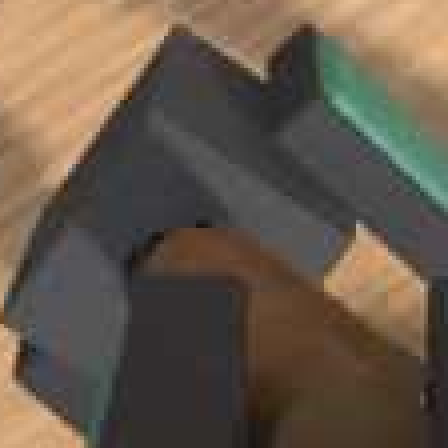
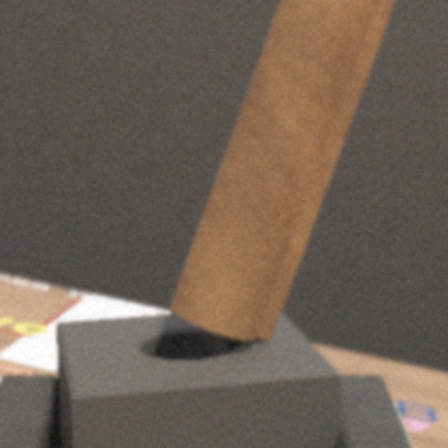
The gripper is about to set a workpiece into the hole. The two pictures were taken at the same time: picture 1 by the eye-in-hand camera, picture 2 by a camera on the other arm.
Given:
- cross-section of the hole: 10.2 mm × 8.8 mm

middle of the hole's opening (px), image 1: (174, 283)
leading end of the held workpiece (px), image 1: (196, 279)
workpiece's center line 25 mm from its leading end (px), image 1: (236, 325)
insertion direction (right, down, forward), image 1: [-0.01, -0.22, 0.97]
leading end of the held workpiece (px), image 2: (213, 321)
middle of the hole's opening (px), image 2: (186, 343)
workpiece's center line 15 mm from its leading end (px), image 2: (268, 169)
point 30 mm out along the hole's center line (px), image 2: (180, 18)
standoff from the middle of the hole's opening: 2 mm
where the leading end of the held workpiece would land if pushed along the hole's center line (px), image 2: (213, 344)
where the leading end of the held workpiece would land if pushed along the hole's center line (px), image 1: (198, 267)
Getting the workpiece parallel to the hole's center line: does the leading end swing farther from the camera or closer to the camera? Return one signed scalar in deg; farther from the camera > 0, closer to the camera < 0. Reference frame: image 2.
+5.1
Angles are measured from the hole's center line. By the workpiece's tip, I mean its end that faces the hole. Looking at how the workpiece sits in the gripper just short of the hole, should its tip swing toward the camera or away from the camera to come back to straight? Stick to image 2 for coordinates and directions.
Its tip should swing 5.1° away from the camera.
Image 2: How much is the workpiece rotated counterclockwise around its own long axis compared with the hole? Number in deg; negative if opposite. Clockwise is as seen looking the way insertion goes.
+2.9
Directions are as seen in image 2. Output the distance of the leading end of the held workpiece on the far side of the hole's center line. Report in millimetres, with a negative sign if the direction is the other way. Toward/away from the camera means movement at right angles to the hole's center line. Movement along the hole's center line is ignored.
0
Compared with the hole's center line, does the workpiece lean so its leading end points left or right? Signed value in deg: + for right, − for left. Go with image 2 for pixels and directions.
-20.7
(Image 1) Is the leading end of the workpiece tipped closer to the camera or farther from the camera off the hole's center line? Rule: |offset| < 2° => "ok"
farther
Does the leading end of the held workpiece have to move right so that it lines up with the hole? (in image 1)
no
